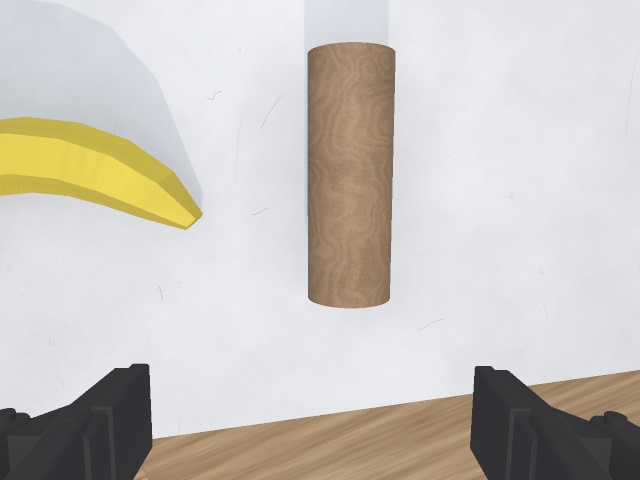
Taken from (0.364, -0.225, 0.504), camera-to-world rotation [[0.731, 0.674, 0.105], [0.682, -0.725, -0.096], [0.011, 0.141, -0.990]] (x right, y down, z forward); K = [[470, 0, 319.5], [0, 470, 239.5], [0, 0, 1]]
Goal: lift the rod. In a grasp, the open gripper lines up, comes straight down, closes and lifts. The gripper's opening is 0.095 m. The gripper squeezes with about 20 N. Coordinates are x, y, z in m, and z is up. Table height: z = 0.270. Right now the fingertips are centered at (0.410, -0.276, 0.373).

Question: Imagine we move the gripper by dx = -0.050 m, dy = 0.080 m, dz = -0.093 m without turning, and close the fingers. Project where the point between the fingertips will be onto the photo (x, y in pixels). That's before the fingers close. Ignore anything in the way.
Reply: (351, 120)

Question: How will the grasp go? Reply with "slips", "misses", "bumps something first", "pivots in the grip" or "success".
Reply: success

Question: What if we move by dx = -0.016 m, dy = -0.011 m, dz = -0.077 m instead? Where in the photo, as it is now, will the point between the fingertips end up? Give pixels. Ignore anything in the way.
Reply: (271, 318)

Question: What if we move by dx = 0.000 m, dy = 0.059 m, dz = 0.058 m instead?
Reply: (557, 330)

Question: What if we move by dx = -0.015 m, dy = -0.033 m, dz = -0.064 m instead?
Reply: (236, 365)

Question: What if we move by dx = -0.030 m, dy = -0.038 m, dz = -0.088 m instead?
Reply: (213, 330)

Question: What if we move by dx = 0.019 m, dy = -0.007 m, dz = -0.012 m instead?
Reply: (339, 441)

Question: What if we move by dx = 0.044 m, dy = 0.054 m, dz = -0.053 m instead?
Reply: (482, 318)

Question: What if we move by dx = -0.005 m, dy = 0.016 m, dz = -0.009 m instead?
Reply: (334, 346)
